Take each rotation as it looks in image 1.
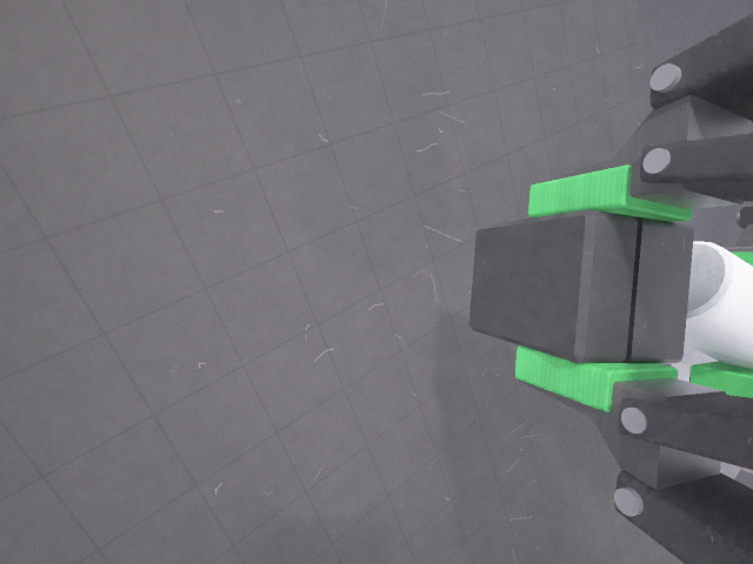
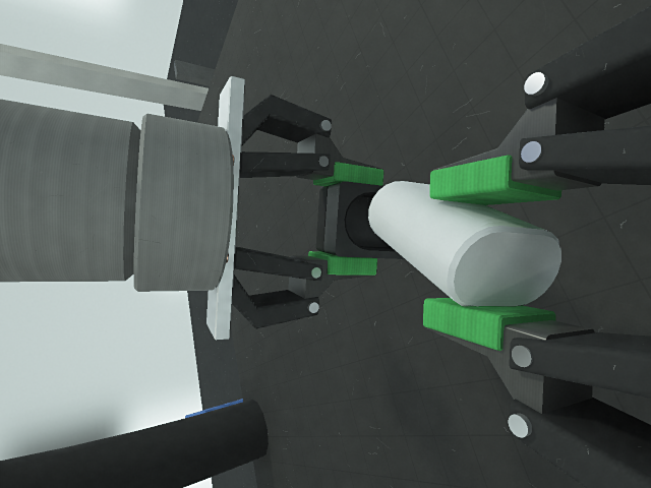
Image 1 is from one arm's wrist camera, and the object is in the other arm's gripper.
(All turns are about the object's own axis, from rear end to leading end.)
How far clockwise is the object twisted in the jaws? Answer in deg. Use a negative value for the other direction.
-0.2

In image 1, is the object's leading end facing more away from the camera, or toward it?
toward
